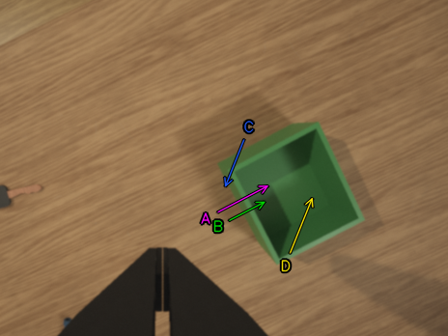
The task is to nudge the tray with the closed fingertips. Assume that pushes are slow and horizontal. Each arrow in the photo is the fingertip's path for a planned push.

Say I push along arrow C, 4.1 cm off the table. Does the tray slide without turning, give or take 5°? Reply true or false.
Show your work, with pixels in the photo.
The push goes from (244, 139) to (225, 185).
In the photo, it goes mostly down.
The center of mass is at (283, 188). Projected to the push's height, it's at (293, 193).
The push's line passes left of the center of mass.
Pushing down, left of the center of mass, turns it counterclockwise.
Answer: false
